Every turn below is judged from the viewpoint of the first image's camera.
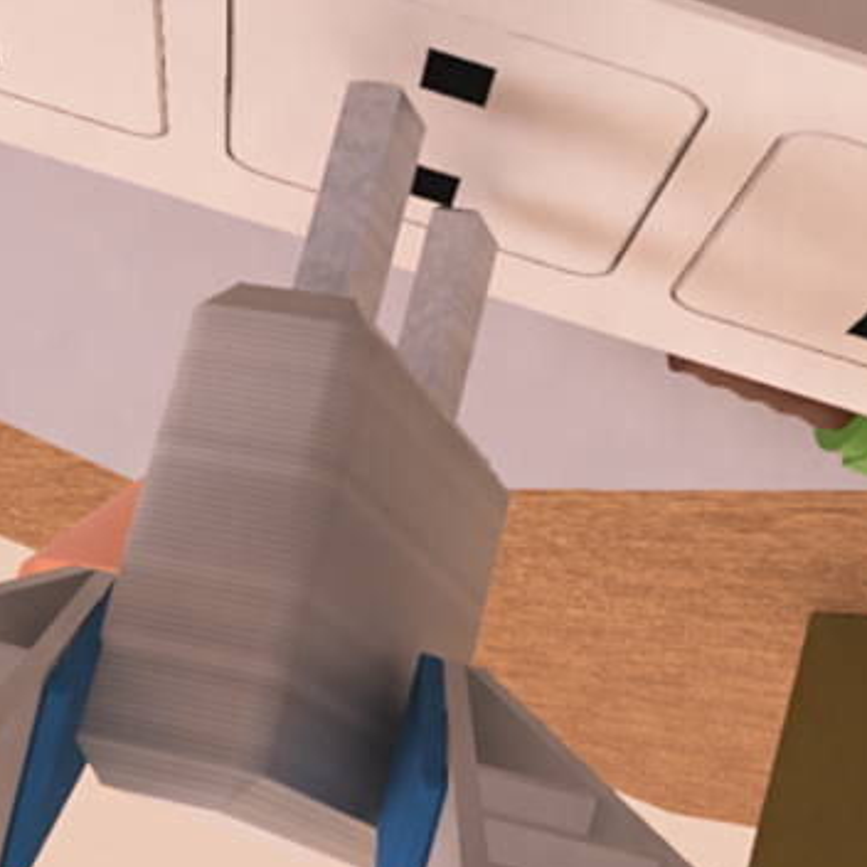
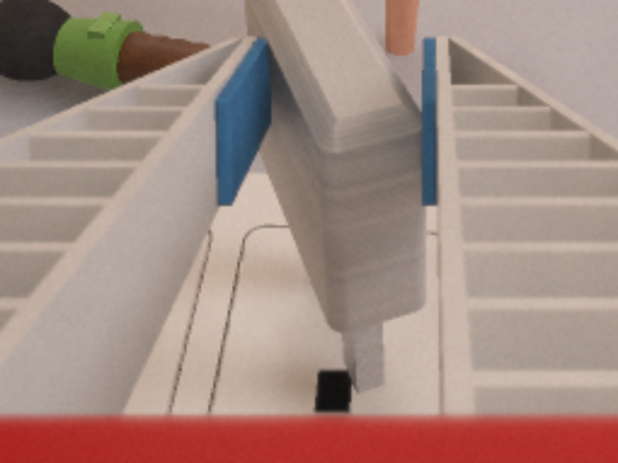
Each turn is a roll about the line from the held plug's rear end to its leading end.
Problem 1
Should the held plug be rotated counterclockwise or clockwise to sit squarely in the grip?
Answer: Clockwise
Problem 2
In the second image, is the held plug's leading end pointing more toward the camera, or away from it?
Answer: Away
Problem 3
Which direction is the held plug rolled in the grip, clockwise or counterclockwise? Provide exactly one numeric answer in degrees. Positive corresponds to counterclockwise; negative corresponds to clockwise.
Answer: 21.6
